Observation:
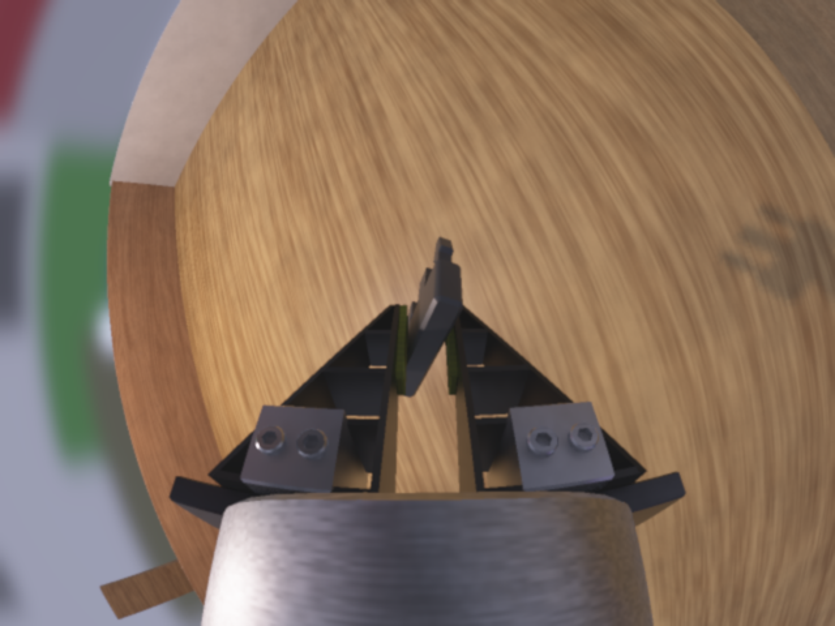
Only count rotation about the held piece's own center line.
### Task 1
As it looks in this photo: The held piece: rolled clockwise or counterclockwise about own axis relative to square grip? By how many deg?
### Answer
20.0 deg clockwise

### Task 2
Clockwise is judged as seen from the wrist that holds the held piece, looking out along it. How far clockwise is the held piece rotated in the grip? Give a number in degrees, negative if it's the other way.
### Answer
20.0

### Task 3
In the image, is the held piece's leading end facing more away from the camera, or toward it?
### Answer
Away
